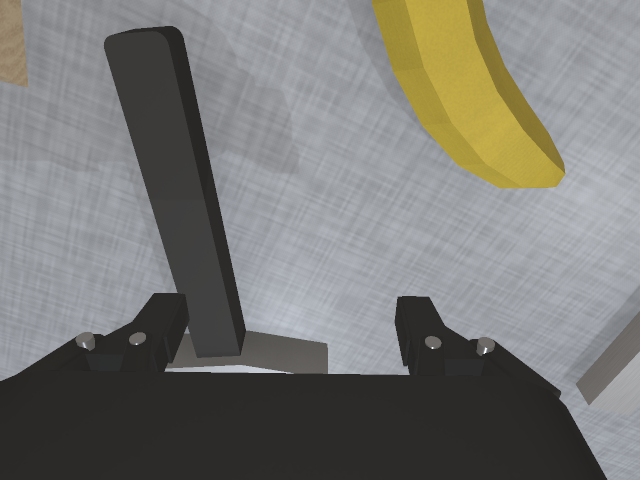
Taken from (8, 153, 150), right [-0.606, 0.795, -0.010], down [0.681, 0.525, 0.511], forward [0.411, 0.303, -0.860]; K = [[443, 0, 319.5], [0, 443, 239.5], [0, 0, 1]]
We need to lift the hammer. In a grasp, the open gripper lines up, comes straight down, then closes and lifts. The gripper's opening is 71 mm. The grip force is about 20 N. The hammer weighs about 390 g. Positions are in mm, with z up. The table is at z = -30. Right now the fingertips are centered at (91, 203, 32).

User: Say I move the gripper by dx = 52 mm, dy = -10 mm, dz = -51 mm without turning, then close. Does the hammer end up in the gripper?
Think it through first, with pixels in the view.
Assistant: Open fingertips: (144, 295) and (291, 297)
Their height above the table: 10 mm
Way in: clear.
The fingers overlap it by 8 mm from their tips.
Width at the pads: 21 mm
Once gripped, the pads press on it head-on.
Weight: about 390 g
Center of mass: (217, 353), 36 mm horizontally from the middle of where it's gripped
The pads can hold that.
Answer: Yes

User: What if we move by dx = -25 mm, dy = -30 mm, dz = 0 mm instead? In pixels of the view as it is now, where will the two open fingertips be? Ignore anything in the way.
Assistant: (140, 205) and (379, 208)

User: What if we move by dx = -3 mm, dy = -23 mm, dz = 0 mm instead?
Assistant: (129, 266) and (349, 268)
